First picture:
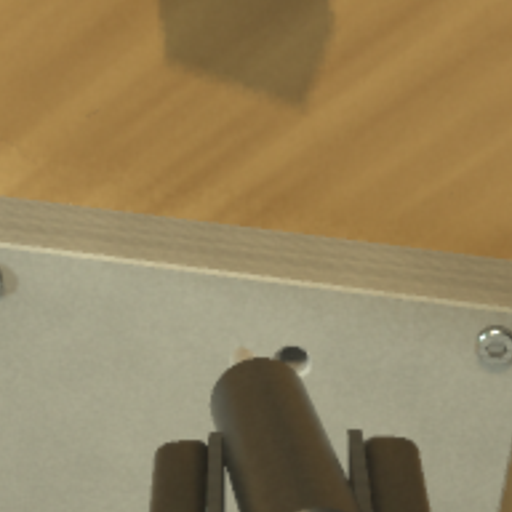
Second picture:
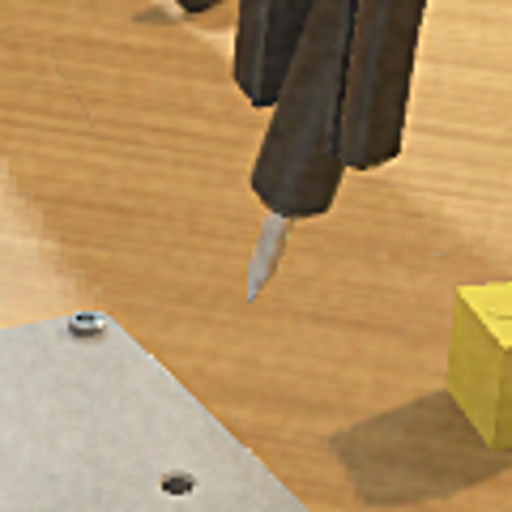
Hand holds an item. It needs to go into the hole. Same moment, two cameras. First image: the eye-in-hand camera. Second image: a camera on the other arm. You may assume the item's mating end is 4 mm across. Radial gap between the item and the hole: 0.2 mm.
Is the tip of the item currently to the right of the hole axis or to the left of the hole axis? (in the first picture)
left
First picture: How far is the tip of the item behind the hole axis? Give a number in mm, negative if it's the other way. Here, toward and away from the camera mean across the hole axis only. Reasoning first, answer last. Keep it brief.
The first picture: leading end at (238, 347), hole at (293, 362)
The second picture: leading end at (248, 302), hole at (177, 482)
Let g be the gap along the axis, d the offset away from the first picture's camera, and s the offset to the right in the first picture
s ≈ -7.6 mm
In the first picture it looks -1.0 mm out along the axis: 0.53 g + 0.85 d + 0.03 s = -1.0
In the second picture it looks 24.3 mm out along the axis: 0.85 g - 0.24 d - 0.48 s = 24.3
Solving: g = 20.4 mm, d = -13.7 mm
Final answer: -13.7
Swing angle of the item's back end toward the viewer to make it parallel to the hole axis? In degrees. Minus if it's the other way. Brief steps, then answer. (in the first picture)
Leading end at (238, 347)
30 mm back along its center line: (275, 448)
If it were straight, that would be at (212, 490)
The difference has a component of 44.9 px toward the viewer
At about 7.6 px/mm, that's 44.9 / 7.6 = 5.9 mm
Its back end leans asin(5.9 / 30) = 11° that way, so its leading end points away from the viewer
Final answer: -11
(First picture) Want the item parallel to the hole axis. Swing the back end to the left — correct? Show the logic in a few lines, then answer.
Leading end at (238, 347)
30 mm back along its center line: (275, 448)
If it were straight, that would be at (212, 490)
The difference has a component of 56.5 px to the right
At about 9.31 px/mm, that's 56.5 / 9.31 = 6.1 mm
Its back end leans asin(6.1 / 30) = 12° that way, so its leading end points to the left
Final answer: yes
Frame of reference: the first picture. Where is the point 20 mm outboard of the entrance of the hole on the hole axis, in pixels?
(283, 442)
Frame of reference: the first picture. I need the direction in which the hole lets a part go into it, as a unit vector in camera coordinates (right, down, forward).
[0.13, -0.44, 0.89]
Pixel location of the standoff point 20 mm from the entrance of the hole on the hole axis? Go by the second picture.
(180, 350)
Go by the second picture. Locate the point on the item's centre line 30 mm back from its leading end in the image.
(321, 110)
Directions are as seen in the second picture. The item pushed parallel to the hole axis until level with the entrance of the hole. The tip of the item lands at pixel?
(243, 434)
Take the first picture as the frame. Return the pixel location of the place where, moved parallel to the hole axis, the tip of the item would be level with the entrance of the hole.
(251, 270)
